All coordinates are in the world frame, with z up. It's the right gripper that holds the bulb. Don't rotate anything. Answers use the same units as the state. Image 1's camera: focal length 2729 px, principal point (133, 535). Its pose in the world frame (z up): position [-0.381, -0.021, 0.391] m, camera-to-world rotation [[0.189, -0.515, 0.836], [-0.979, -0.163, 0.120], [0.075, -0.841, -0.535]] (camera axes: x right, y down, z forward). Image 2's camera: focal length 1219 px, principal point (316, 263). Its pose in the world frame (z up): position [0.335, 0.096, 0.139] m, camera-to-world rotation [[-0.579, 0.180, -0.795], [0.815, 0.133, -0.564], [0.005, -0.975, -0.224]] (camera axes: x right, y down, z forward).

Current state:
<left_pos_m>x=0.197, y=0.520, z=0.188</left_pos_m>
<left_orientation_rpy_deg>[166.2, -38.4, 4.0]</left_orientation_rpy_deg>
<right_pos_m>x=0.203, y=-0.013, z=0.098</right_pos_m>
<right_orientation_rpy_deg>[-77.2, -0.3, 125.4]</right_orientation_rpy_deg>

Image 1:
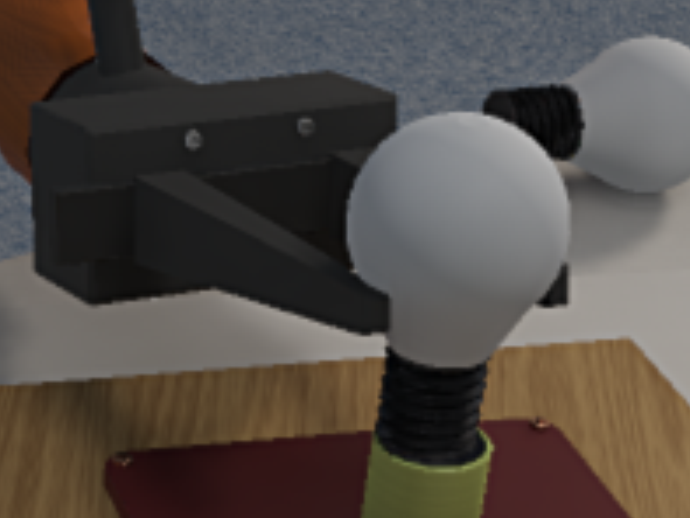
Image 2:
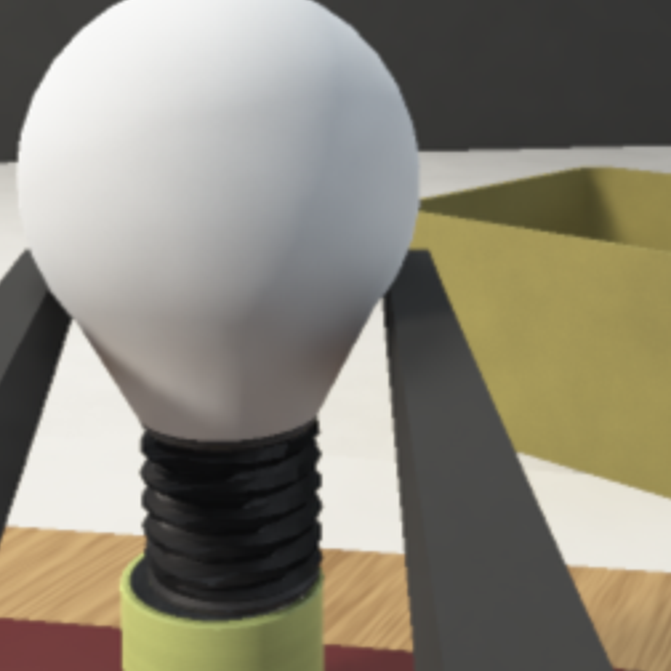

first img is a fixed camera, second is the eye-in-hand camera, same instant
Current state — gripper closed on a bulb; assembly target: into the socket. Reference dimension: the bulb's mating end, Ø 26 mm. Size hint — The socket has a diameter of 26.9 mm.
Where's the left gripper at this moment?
x=0.197, y=0.520, z=0.188

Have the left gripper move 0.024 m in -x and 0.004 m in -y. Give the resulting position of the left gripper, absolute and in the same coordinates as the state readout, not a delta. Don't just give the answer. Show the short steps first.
Now at x=0.197, y=0.520, z=0.188
Move by x=-0.024, y=-0.004, z=0.000
x: 0.197 - 0.024 = 0.173
y: 0.520 - 0.004 = 0.516
z: 0.188 + 0.000 = 0.188
=> x=0.173, y=0.516, z=0.188
